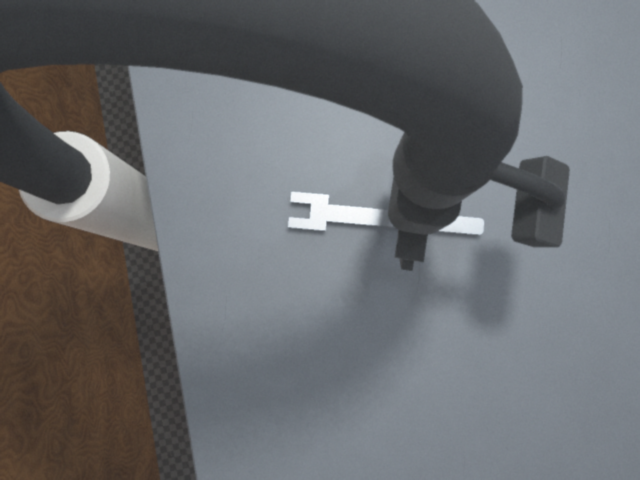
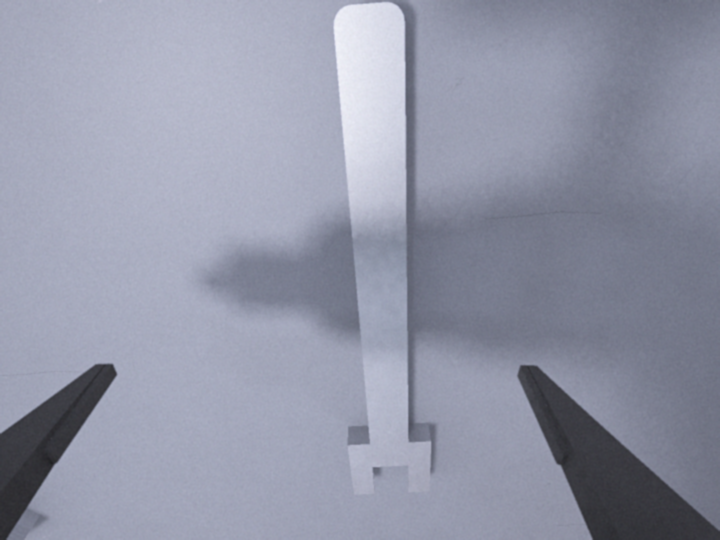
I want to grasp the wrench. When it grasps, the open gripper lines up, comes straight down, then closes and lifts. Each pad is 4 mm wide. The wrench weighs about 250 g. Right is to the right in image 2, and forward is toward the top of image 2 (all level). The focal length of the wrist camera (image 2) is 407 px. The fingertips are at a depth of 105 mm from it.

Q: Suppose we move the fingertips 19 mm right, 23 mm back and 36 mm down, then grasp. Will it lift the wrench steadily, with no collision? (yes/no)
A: yes

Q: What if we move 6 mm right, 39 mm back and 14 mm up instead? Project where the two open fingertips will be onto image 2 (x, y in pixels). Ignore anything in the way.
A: [157, 505] and [527, 505]

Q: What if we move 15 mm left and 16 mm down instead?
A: [91, 328] and [448, 330]

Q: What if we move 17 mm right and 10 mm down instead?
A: [193, 343] and [565, 344]
